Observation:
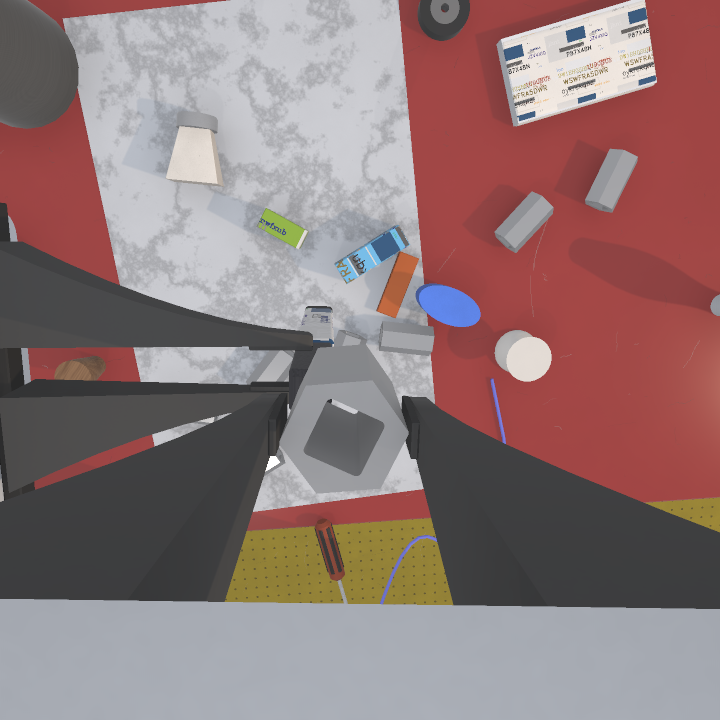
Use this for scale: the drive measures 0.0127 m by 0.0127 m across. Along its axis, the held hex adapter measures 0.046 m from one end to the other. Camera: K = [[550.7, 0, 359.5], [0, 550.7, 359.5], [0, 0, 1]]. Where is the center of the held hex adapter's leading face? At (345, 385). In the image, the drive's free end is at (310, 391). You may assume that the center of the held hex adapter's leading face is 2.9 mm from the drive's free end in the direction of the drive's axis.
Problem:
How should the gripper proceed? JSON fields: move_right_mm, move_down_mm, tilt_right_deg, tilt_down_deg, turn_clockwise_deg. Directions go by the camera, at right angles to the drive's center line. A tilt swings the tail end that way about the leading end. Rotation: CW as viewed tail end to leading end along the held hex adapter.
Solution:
{"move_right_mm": -10.1, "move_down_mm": 2.4, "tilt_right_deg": 2, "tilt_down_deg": 1, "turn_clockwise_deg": -24}
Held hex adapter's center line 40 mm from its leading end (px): (344, 429)
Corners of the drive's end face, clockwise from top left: (292, 373), (328, 374), (327, 409), (292, 408)
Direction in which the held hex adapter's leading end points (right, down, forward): [-0.02, -0.19, 0.98]
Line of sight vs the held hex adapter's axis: 14 degrees
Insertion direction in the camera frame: [-0.06, -0.21, 0.98]
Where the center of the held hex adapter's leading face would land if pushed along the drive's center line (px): (344, 383)
